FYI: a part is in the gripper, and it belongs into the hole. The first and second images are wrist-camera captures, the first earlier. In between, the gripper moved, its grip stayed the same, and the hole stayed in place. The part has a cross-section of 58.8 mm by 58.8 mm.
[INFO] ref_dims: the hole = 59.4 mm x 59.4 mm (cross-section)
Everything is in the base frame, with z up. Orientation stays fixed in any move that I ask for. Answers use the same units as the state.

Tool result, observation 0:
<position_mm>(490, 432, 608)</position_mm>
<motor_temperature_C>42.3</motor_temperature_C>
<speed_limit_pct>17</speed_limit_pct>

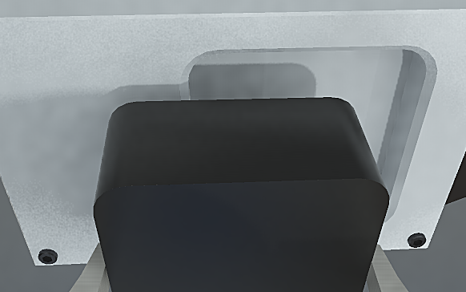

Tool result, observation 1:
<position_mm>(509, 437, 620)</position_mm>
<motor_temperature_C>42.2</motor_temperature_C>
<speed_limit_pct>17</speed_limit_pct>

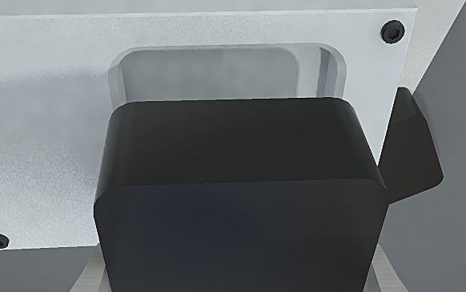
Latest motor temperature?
42.2 C

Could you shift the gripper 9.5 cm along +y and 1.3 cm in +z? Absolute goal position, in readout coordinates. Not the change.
(509, 532, 633)

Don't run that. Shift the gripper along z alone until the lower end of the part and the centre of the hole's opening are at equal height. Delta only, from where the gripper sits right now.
(0, 0, -21)

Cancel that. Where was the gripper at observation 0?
(490, 432, 608)
